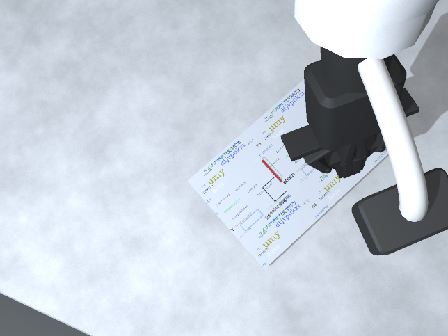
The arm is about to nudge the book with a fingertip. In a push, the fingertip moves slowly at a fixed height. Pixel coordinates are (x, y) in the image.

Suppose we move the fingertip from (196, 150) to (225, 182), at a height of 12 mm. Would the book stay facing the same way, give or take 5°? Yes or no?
No
